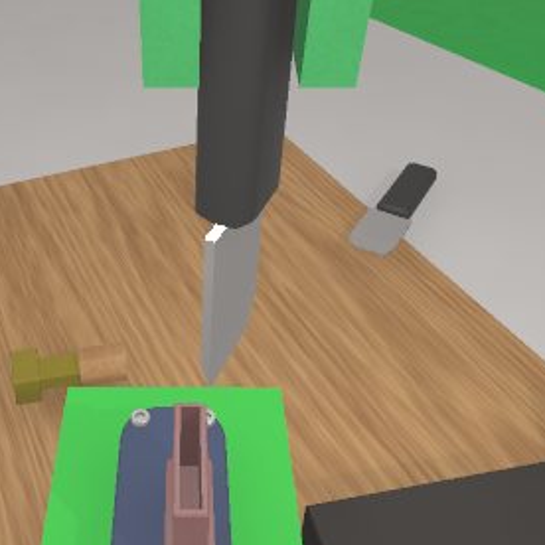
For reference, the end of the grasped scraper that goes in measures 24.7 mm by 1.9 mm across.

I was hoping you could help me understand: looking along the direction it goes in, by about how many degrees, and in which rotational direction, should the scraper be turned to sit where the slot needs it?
25.3° counterclockwise

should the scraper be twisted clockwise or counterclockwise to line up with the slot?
counterclockwise

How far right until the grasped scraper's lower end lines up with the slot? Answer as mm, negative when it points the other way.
-7.3

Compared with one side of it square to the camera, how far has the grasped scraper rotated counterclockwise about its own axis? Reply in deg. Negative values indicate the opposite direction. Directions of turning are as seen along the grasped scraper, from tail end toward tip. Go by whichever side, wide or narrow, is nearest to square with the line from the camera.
-20.0

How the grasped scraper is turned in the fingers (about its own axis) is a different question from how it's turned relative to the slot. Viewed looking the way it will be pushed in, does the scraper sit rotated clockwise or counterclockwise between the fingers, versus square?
clockwise

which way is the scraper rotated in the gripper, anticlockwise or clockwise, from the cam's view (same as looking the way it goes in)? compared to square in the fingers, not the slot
clockwise

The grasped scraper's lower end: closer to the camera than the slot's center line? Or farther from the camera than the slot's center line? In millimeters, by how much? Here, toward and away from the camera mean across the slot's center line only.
farther, 4.3 mm

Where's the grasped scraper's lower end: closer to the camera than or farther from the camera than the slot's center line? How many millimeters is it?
farther, 4.3 mm

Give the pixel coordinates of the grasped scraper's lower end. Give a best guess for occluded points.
[227, 355]

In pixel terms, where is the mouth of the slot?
[190, 454]

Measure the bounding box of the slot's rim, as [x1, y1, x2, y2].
[179, 407, 202, 509]

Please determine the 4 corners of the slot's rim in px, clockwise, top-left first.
[180, 407], [200, 407], [202, 509], [179, 509]

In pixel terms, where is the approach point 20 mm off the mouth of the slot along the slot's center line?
[191, 394]

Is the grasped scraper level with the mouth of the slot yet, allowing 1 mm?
no

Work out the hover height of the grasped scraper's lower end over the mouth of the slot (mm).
27.5 mm

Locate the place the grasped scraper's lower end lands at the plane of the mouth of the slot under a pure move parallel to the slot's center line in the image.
[222, 440]
